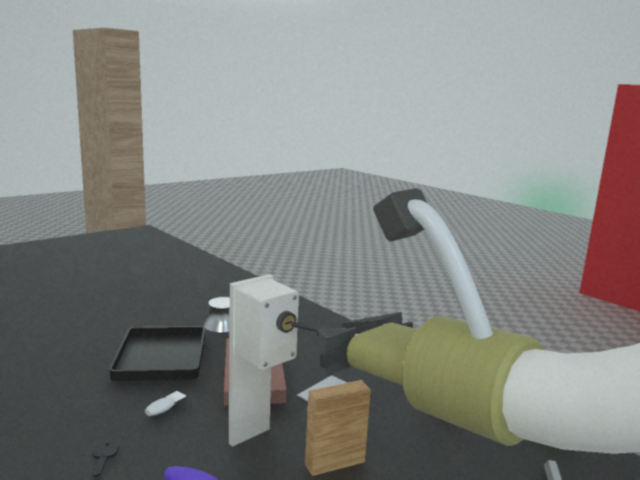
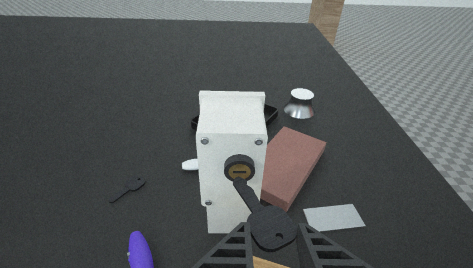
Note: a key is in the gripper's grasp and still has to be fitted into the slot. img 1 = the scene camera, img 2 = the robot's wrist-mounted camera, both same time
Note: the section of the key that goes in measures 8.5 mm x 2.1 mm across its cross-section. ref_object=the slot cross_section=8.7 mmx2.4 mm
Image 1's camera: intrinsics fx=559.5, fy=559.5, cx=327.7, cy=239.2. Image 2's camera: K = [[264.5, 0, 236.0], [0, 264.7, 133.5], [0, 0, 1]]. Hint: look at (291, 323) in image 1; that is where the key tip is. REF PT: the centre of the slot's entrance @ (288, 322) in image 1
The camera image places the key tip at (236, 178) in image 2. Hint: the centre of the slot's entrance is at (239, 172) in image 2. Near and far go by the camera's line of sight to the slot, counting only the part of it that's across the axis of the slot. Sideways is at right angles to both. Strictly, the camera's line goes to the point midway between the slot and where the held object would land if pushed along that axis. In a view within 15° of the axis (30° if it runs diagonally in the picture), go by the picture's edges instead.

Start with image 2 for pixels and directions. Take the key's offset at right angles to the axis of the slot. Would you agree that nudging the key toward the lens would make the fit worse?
Yes
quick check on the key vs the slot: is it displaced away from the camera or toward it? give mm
toward the camera, 2 mm
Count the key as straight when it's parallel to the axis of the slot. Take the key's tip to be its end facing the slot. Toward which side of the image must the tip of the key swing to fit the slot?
Right
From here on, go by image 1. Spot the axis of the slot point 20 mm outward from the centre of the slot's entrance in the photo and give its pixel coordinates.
(302, 330)
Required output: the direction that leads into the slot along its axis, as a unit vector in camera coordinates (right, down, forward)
[-0.68, -0.23, 0.70]
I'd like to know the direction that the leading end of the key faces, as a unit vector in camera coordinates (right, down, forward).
[-0.94, -0.13, 0.32]
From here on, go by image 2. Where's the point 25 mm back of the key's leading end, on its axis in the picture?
(257, 207)
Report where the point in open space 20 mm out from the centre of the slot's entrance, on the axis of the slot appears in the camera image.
(240, 196)
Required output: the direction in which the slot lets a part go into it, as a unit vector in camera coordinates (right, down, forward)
[-0.01, -0.61, 0.79]
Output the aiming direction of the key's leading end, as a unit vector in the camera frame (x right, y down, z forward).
[-0.46, -0.54, 0.70]
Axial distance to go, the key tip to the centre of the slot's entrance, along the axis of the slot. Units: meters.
0.007 m
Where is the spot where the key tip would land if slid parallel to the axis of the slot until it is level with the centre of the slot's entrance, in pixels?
(236, 169)
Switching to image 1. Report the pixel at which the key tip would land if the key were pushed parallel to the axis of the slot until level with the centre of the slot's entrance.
(286, 321)
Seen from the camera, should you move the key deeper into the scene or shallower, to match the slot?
Deeper
